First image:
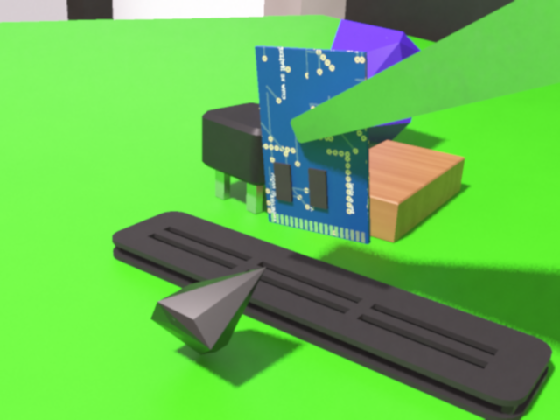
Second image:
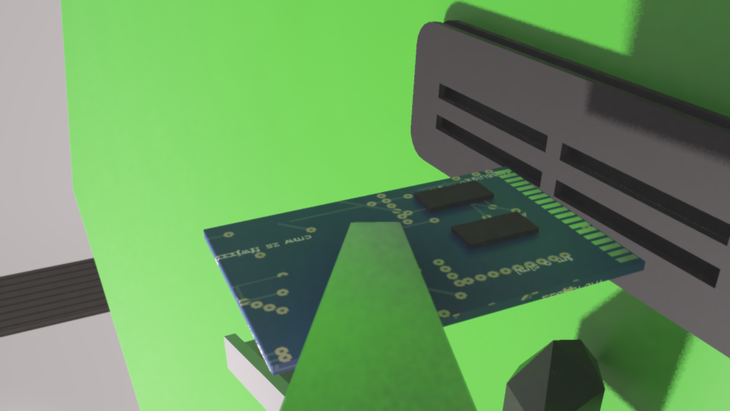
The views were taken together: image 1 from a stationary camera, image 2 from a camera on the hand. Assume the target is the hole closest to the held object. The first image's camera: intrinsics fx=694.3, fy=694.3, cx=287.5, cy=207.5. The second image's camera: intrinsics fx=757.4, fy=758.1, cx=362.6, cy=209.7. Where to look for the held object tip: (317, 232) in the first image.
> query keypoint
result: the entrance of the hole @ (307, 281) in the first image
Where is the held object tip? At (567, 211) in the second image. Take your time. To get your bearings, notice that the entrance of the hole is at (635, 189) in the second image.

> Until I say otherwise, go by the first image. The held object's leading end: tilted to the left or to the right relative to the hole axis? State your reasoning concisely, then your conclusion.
Leading end at (317, 232)
50 mm back along its center line: (309, 85)
If it were straight, that would be at (328, 85)
The difference has a component of 18.6 px to the left
At about 3.23 px/mm, that's 18.6 / 3.23 = 5.8 mm
Its back end leans asin(5.8 / 50) = 7° that way, so its leading end points to the right
Final answer: Right

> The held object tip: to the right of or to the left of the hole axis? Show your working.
Leading end at (317, 232), hole at (307, 281)
Gap along the axis ≈ 19.7 mm
Pushed straight in, it lands at (313, 283)
Its miss has a component of 6.1 px to the right
Scale that way ≈ 2.87 px/mm
Offset = 6.1 / 2.87 = 2.1 mm
Final answer: Right

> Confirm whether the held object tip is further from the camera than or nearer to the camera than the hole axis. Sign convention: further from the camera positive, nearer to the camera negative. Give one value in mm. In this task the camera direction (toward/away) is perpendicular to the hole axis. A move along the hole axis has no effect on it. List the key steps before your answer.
The first image: leading end at (317, 232), hole at (307, 281)
The second image: leading end at (567, 211), hole at (635, 189)
Let g be the gap along the axis, d the offset away from the first image's camera, and s the offset to the right in the first image
s ≈ 2.1 mm
In the first image it looks 16.7 mm out along the axis: 0.88 g + 0.48 d = 16.7
In the second image it looks 1.2 mm across the axis (down is positive): -1.0 d + 0.03 s = 1.2
Solving: g = 19.6 mm, d = -1.1 mm
Final answer: -1.1
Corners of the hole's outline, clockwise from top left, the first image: (256, 265), (262, 261), (363, 298), (357, 303)
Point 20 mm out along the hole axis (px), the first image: (311, 229)
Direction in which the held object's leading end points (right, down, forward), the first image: [0.06, 0.92, 0.38]
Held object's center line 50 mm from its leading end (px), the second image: (302, 275)
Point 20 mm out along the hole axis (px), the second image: (556, 207)
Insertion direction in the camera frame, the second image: [0.88, -0.18, 0.45]
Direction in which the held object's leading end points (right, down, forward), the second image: [0.92, -0.20, 0.34]
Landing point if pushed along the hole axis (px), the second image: (645, 193)

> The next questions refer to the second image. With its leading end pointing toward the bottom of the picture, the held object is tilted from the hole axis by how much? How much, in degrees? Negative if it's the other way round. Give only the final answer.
0

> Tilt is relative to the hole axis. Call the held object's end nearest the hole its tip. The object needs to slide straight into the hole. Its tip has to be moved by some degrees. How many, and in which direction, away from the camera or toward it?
7 degrees, away from the camera.
